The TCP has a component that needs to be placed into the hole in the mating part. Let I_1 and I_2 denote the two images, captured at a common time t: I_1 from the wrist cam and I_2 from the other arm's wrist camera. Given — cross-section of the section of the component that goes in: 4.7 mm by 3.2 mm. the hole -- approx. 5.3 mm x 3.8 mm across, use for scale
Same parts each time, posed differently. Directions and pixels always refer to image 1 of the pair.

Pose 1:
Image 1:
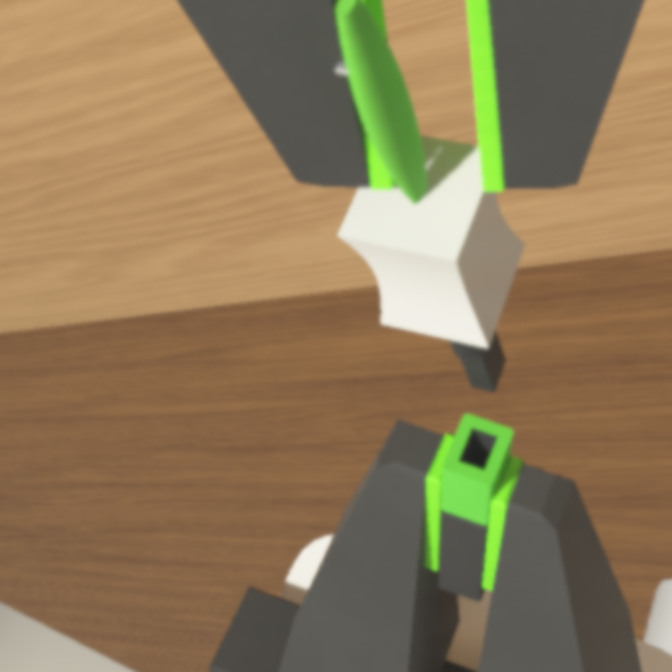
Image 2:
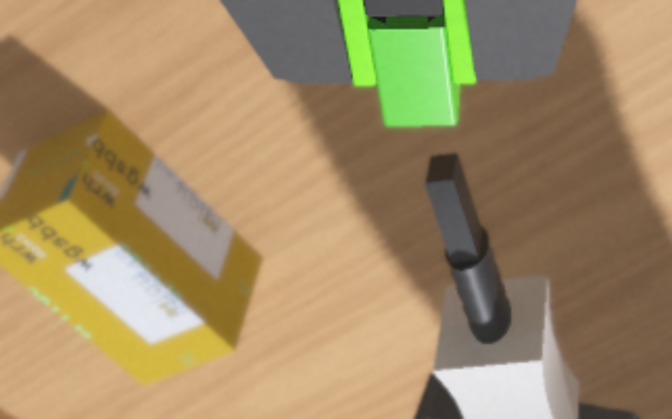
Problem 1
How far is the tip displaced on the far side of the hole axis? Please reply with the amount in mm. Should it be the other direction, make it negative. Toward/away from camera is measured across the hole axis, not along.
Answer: 3.1
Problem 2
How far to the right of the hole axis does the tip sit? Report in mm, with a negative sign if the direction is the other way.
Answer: 0.7
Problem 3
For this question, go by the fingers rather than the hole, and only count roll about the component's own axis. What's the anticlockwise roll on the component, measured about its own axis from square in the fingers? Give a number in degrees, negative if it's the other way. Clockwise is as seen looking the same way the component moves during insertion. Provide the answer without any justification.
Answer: -15
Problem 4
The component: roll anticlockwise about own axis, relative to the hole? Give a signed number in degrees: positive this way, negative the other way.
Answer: 1
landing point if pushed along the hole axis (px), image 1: (484, 428)

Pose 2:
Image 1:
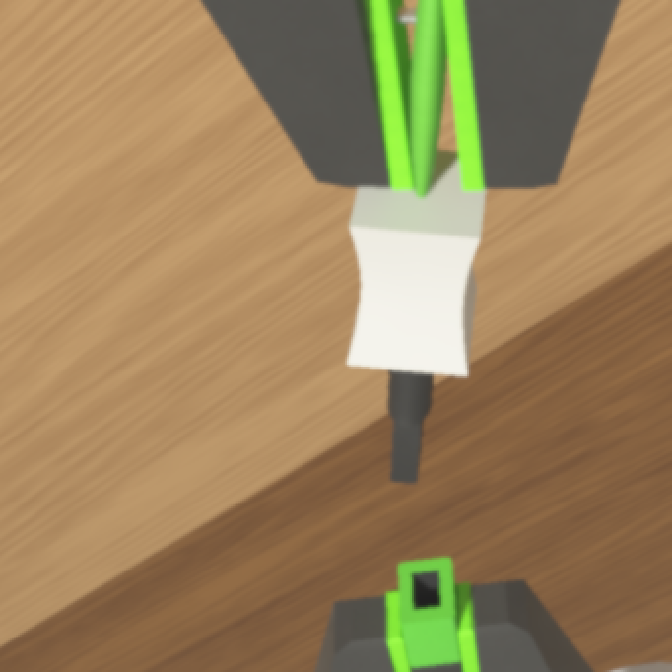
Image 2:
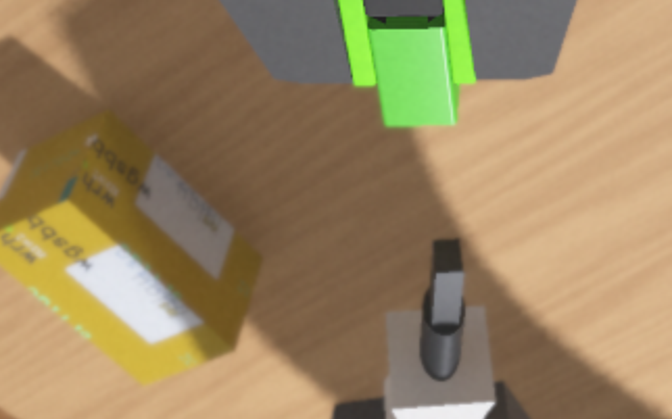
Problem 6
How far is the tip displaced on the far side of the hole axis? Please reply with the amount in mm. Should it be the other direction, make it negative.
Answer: 1.3
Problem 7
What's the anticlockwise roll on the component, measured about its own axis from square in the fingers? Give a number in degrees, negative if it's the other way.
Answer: 0
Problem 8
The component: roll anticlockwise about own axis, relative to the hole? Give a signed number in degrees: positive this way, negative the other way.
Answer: -8
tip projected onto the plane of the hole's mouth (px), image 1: (425, 580)

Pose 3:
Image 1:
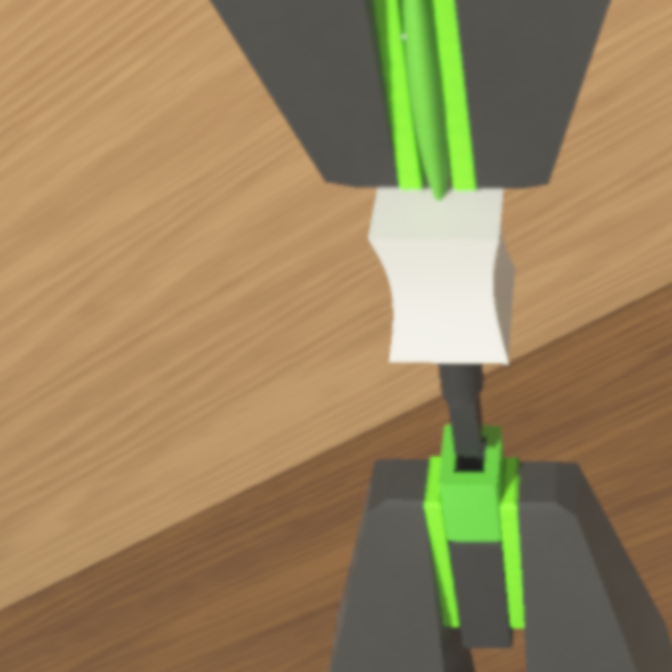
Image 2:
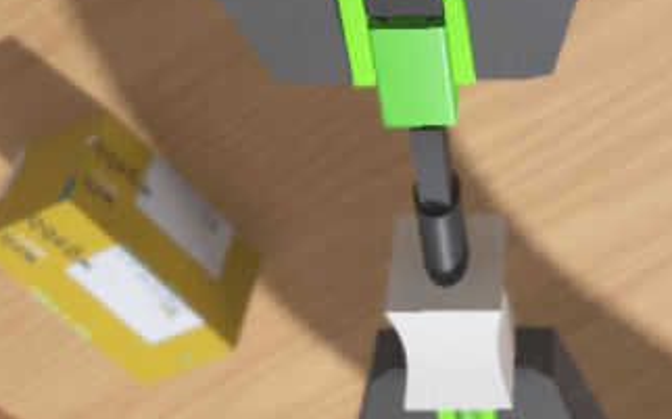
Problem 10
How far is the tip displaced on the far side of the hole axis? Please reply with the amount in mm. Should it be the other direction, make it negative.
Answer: 0.0
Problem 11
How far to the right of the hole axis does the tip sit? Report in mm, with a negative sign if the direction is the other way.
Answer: 0.0
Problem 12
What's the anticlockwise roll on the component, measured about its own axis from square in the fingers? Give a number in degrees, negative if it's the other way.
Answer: 0
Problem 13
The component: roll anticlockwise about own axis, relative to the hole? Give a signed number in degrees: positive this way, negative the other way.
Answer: 0
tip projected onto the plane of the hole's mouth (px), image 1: (470, 454)
